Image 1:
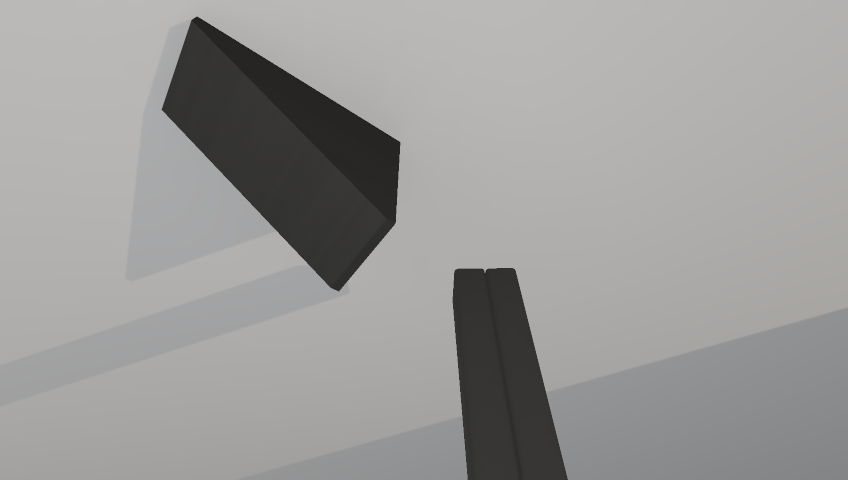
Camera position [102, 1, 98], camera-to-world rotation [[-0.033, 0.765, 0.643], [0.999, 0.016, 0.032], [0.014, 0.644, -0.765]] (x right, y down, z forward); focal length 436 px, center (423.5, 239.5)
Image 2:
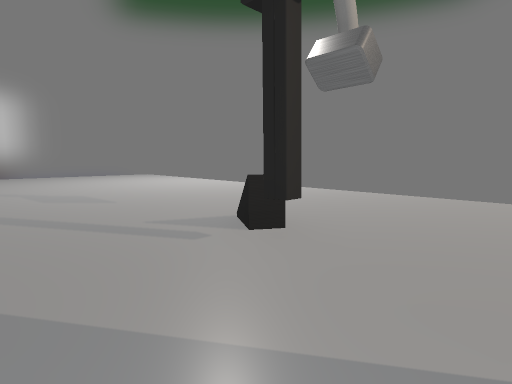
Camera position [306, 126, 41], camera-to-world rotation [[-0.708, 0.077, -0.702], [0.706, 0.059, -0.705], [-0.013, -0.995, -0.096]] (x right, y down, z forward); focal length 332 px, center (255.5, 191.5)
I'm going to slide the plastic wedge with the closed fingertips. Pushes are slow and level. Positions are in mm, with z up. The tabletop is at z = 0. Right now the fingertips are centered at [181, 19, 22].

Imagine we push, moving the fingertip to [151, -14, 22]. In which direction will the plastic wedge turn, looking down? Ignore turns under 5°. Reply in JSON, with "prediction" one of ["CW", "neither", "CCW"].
{"prediction": "CCW"}
